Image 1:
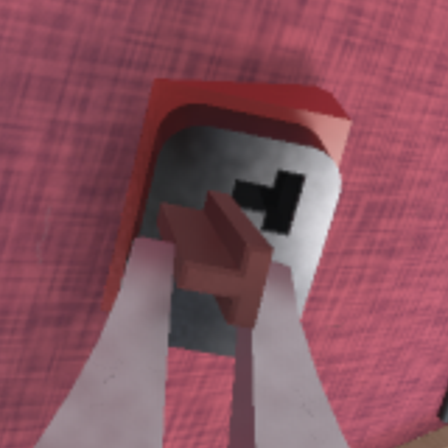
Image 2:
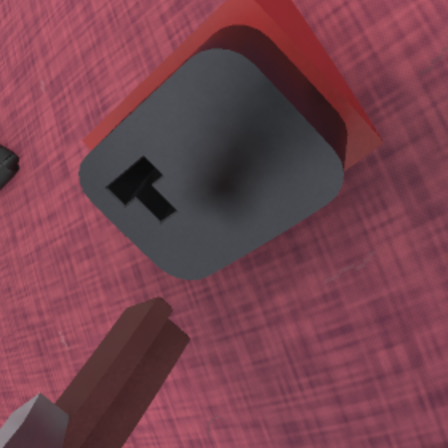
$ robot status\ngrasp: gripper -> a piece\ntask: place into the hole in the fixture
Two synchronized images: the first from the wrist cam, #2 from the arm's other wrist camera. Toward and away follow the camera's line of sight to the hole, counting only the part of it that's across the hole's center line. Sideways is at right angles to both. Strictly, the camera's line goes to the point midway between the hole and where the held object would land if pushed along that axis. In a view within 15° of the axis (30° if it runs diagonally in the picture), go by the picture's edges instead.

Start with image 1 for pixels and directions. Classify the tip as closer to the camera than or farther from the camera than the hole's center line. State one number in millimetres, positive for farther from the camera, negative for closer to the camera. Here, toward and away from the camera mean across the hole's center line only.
-8.5
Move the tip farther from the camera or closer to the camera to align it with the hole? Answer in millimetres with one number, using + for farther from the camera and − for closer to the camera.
+8.5
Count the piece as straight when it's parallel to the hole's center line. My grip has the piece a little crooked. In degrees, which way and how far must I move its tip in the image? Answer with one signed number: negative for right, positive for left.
-5°
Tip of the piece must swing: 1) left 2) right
2
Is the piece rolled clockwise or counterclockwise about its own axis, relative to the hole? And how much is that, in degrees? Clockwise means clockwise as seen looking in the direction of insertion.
0°
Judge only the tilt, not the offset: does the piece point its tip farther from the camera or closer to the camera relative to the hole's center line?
Farther
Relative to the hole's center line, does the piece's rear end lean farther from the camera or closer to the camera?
Closer
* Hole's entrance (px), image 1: (265, 199)
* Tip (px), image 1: (189, 218)
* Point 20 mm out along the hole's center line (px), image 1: (280, 242)
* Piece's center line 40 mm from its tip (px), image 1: (221, 279)
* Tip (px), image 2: (165, 319)
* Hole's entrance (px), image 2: (146, 195)
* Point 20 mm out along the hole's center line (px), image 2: (102, 256)
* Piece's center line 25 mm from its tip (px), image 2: (89, 430)
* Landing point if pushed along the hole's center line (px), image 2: (198, 253)
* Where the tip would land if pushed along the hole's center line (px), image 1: (184, 177)
